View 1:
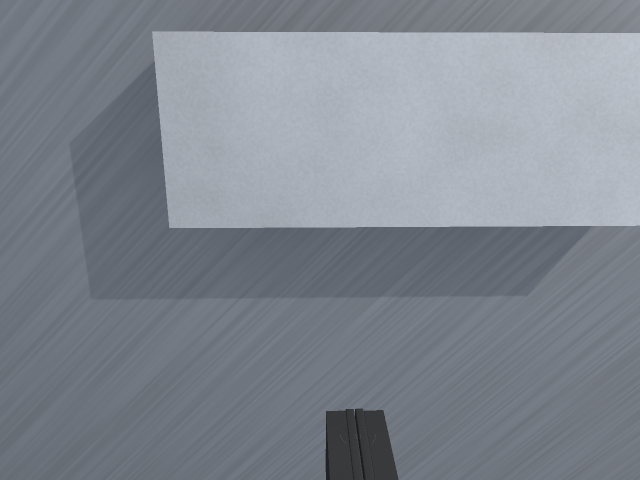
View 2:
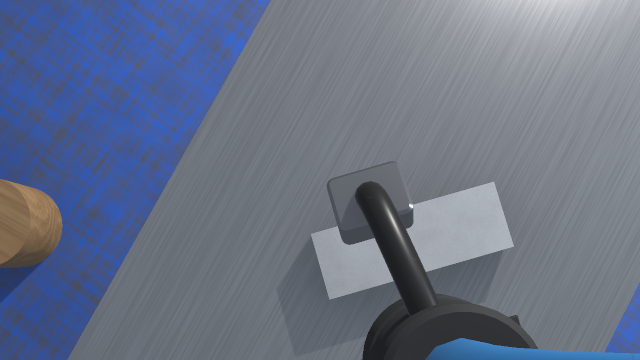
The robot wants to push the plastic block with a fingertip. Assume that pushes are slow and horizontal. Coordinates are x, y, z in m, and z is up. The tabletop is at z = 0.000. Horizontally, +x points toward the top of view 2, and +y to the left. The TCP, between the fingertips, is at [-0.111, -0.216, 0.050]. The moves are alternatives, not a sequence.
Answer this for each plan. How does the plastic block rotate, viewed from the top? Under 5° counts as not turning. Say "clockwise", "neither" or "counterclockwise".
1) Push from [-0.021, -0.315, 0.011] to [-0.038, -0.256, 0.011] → neither
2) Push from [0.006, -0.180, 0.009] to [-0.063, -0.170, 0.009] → counterclockwise
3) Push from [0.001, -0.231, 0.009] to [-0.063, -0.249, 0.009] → clockwise
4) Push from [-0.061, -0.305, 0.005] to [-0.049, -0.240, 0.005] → counterclockwise
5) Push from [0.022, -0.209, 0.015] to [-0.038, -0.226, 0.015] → clockwise
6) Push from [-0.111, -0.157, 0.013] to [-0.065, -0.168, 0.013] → clockwise
